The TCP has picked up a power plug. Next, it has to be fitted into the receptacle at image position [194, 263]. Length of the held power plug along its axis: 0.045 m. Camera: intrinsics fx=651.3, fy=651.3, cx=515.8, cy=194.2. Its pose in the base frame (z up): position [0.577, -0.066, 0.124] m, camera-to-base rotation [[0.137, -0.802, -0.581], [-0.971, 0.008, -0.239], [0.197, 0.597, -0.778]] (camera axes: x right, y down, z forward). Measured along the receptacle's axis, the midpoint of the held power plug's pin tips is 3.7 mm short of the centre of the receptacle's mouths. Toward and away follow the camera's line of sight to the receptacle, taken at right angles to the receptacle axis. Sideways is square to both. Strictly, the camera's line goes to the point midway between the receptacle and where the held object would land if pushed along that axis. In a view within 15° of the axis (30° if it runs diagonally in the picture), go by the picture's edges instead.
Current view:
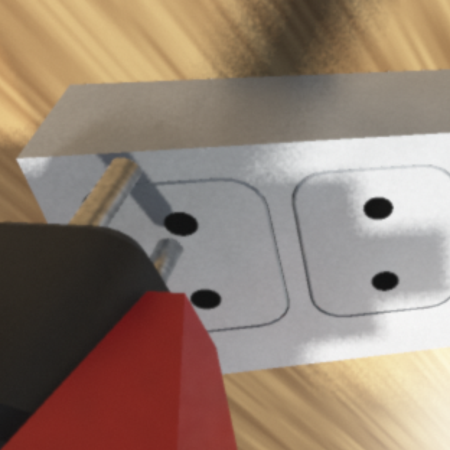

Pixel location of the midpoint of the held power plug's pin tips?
(151,207)
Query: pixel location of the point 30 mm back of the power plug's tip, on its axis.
(54,370)
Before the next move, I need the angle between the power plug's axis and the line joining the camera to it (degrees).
55°
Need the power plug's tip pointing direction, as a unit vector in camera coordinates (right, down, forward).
[0.04, -0.71, 0.70]
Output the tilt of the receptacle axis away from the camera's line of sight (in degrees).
44°
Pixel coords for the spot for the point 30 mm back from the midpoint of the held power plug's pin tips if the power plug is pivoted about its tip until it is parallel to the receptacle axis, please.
(96,348)
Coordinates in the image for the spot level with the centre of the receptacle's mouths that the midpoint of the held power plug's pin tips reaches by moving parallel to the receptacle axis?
(156,194)
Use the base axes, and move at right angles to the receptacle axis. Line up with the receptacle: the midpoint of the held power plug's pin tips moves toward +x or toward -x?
-x
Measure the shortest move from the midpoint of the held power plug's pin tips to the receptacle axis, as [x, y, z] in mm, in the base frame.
[-16.1, -3.7, 0.0]
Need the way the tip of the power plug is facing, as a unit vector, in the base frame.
[0.17, -0.21, -0.96]
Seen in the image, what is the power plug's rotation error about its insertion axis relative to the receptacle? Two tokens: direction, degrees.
anticlockwise 3
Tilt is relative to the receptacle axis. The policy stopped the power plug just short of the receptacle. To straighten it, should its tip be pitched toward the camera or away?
Its tip should be pitched away from the camera.
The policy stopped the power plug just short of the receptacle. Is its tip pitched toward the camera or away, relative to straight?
Its tip is pitched toward the camera.
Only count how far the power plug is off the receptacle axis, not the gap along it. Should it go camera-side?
No.
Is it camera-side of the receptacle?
Yes.
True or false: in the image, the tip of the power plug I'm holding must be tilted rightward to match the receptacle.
False
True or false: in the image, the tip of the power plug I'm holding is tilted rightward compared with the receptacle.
True
